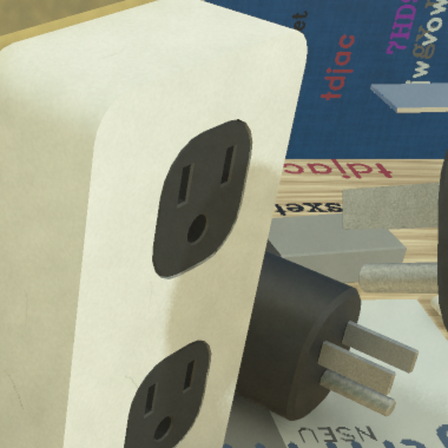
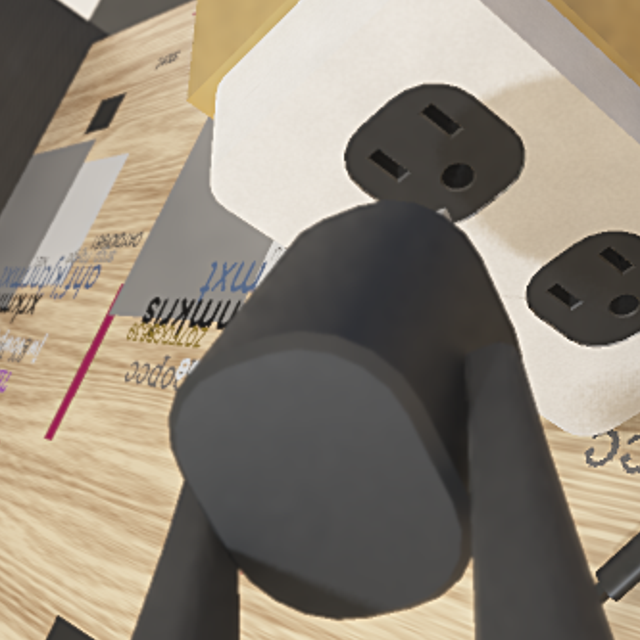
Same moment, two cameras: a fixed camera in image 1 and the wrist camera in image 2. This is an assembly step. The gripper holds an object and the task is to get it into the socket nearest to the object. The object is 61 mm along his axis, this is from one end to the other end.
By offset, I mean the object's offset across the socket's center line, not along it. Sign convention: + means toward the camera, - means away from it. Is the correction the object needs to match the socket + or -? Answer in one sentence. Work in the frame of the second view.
The correction is -.
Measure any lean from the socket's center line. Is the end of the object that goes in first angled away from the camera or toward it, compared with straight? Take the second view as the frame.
away
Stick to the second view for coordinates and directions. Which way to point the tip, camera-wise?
Toward the camera.
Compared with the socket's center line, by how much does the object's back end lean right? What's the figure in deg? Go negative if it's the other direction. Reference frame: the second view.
-14
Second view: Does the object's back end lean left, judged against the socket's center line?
yes
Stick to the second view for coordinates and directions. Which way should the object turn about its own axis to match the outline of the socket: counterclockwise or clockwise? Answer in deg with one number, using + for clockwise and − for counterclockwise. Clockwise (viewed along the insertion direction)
-18
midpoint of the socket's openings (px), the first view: [203, 201]
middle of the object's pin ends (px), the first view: [364, 241]
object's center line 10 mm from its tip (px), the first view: [424, 240]
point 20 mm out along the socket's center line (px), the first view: [296, 243]
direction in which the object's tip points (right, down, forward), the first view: [-0.65, -0.05, 0.76]
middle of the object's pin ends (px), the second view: [426, 270]
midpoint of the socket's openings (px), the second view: [435, 159]
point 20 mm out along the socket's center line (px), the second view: [445, 235]
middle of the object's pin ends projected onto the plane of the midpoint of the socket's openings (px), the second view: [411, 143]
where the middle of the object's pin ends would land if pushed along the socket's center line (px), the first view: [206, 174]
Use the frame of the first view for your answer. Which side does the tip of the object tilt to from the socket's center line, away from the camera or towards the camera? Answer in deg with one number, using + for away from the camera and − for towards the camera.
11
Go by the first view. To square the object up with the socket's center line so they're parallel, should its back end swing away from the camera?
yes
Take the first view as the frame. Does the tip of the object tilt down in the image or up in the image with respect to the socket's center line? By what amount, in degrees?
down, 22 degrees
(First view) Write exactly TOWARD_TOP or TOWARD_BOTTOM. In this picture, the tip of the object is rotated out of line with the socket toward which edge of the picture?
TOWARD_BOTTOM
